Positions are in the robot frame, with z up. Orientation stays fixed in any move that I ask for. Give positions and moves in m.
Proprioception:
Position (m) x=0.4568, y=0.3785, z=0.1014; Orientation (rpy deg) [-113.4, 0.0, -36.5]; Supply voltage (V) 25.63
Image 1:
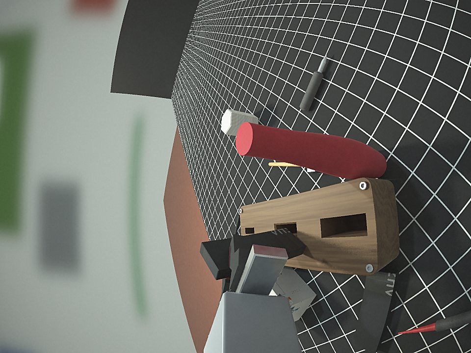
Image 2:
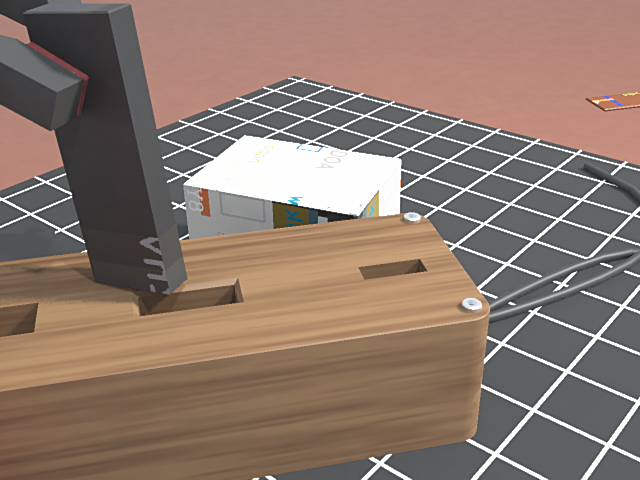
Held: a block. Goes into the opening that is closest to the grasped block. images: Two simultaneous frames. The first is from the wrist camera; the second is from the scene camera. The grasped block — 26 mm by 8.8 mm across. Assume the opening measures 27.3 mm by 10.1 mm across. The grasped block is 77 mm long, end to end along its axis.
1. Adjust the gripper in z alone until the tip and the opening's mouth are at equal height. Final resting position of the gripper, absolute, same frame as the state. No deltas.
x=0.4568, y=0.3785, z=0.1001
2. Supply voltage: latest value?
25.63 V
